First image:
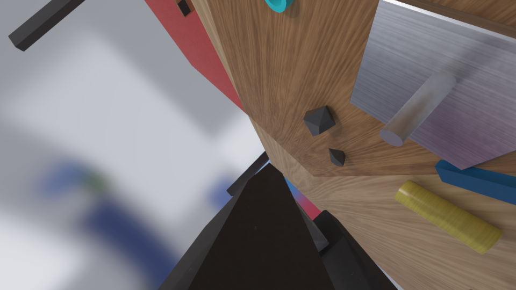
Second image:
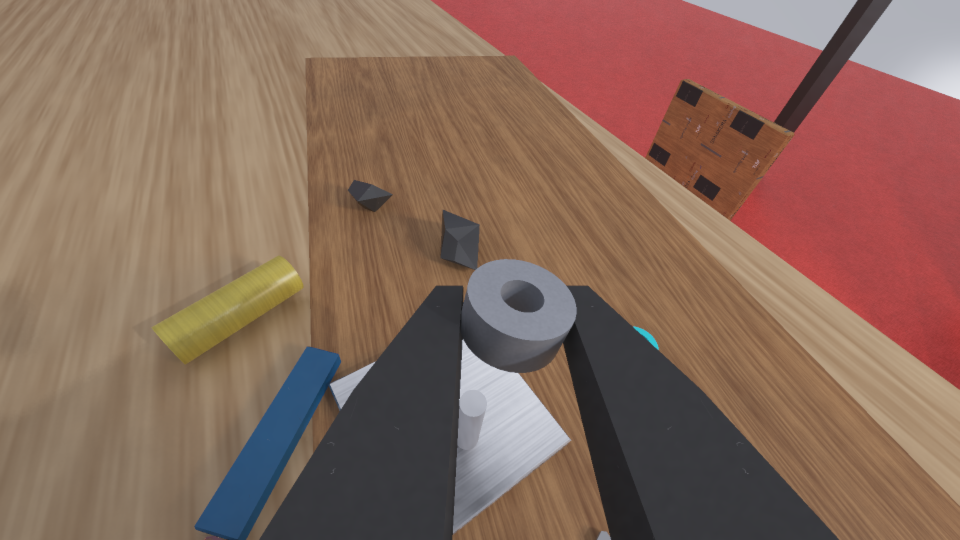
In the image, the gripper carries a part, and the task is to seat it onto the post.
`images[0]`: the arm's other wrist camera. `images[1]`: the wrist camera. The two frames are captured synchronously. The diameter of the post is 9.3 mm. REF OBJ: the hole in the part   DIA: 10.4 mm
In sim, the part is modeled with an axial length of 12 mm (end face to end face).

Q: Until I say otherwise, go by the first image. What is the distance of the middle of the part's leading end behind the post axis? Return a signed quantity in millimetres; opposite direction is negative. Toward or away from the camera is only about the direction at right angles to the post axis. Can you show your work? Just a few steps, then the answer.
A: The first image: leading end at (305, 212), post at (390, 138)
The second image: leading end at (509, 329), post at (473, 402)
Let g be the gap along the axis, d the offset away from the first image's camera, and s the offset to the right in the first image
s ≈ -4.7 mm
In the first image it looks 38.1 mm out along the axis: 0.88 g + 0.47 d + 0.01 s = 38.1
In the second image it looks 5.6 mm across the axis (right is positive): -0.67 d - 0.74 s = 5.6
Solving: g = 45.0 mm, d = -3.2 mm
Final answer: -3.2

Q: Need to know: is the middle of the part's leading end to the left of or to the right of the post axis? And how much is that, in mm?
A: 4.7 mm left
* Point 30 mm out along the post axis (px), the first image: (340, 193)
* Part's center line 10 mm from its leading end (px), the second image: (520, 301)
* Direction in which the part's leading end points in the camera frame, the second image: [-0.19, 0.74, 0.65]
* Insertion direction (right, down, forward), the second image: [-0.09, 0.68, 0.73]
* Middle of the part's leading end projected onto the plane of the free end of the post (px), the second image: (489, 404)
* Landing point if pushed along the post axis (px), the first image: (382, 128)
